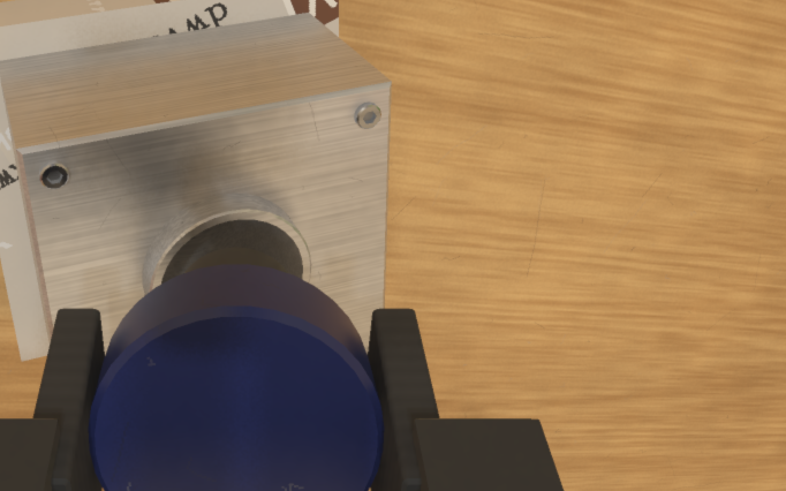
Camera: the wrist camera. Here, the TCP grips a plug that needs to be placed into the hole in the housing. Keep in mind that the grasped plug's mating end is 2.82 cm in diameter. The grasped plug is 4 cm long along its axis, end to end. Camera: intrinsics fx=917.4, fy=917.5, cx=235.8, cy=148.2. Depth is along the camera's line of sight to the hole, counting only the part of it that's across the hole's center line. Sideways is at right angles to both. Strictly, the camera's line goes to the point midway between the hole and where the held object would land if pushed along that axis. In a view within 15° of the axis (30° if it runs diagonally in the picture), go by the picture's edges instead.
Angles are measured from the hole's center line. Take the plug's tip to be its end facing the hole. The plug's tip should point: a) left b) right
a

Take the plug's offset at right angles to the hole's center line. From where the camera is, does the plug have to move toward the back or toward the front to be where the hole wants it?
back

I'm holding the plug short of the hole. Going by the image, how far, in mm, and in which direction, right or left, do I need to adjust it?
1.2 mm, right

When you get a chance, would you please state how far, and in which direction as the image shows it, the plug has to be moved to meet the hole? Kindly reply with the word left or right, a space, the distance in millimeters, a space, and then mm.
right 1.2 mm

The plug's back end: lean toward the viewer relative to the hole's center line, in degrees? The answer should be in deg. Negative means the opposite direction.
16

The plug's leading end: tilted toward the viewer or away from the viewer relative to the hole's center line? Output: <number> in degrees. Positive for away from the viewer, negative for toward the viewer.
16

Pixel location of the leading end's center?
x=236, y=304

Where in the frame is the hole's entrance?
x=232, y=284

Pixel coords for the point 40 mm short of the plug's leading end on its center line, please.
x=236, y=443

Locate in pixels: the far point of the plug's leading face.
x=259, y=355

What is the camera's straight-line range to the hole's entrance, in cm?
17.5 cm

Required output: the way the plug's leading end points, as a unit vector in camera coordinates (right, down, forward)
[0.00, -0.30, 0.96]

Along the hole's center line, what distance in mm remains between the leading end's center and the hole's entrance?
12.6 mm

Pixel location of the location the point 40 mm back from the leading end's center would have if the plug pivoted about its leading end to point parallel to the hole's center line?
x=323, y=473

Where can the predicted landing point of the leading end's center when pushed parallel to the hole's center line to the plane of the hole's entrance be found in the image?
x=216, y=265
